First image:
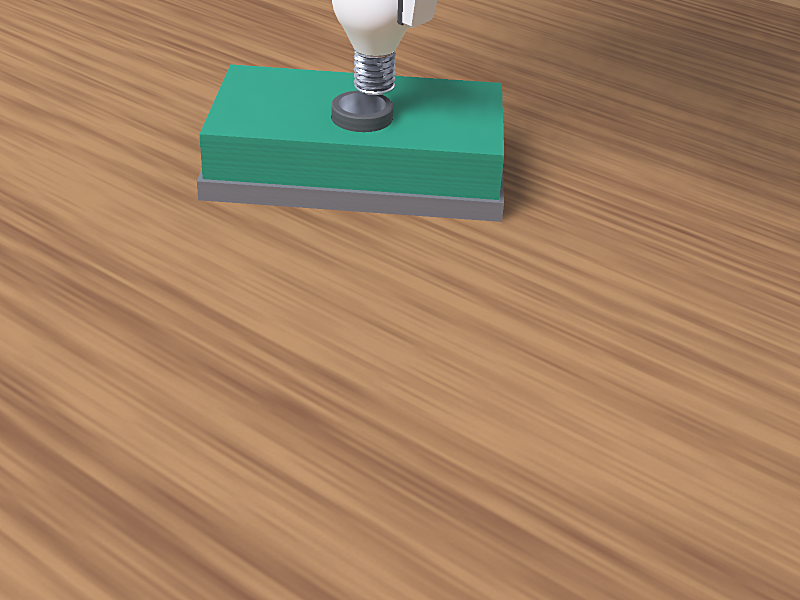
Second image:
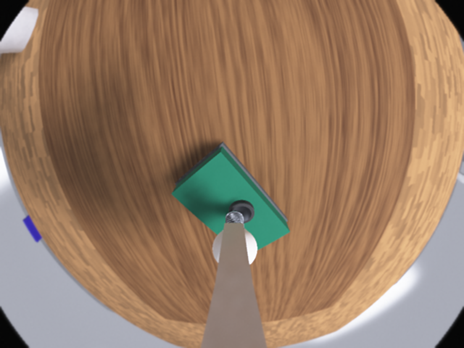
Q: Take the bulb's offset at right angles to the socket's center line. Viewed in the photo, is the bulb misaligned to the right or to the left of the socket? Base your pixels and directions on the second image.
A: Left
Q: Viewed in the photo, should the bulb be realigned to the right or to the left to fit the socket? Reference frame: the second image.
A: Right
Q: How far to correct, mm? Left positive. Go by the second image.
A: -5 mm
